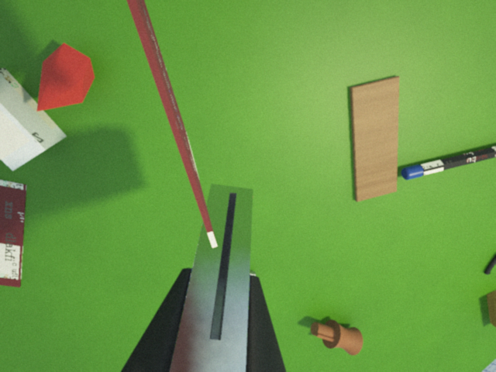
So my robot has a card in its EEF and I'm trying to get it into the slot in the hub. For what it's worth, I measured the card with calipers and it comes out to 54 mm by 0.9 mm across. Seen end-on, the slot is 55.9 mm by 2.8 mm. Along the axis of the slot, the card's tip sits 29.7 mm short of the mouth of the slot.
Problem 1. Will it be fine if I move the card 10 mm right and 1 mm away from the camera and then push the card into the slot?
Not yet. Tilt the card's tail end 18° right and 6° towards the camera, pivoting on its tip. Twist it 18° clockwise, as seen from its tail end. Then make that move, and slide it straight in.

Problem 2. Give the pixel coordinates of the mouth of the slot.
(226, 249)

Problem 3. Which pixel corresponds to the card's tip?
(196, 175)

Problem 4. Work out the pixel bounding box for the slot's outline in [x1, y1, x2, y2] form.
[209, 192, 236, 340]

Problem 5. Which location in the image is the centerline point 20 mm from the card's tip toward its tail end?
(170, 96)

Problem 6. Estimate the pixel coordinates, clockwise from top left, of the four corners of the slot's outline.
(229, 192), (236, 193), (220, 340), (209, 339)

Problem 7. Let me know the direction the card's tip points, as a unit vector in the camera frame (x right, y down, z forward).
[0.18, 0.82, 0.55]

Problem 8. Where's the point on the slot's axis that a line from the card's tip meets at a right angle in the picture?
(236, 176)

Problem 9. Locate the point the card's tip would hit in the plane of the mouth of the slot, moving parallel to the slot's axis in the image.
(194, 250)

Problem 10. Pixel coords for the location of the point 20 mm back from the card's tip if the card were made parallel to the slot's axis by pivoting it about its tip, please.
(198, 99)

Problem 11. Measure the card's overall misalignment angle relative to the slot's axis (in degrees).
19
